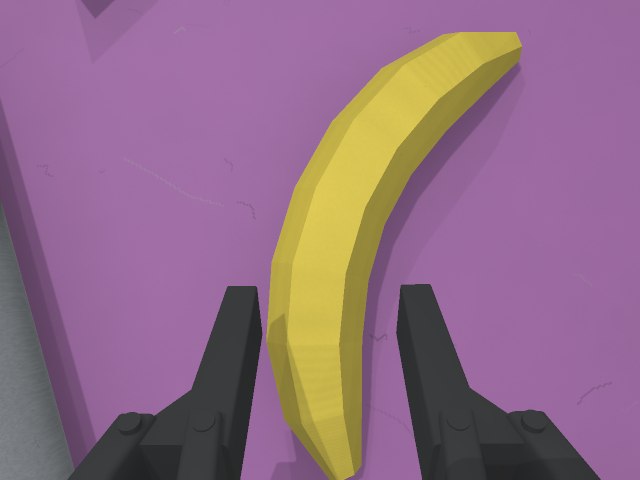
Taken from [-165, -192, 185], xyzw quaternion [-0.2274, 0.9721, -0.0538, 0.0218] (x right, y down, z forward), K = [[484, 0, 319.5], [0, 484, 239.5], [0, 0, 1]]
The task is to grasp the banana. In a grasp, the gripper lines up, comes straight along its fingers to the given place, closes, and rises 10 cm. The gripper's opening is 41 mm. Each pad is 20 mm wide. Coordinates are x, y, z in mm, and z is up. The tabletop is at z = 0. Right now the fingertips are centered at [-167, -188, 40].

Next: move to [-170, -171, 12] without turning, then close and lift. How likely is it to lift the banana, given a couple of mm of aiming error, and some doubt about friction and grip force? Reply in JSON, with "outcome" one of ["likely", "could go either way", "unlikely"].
{"outcome": "likely"}

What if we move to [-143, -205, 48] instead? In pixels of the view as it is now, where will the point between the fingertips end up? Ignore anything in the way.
[279, 217]

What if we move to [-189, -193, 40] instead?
[404, 326]
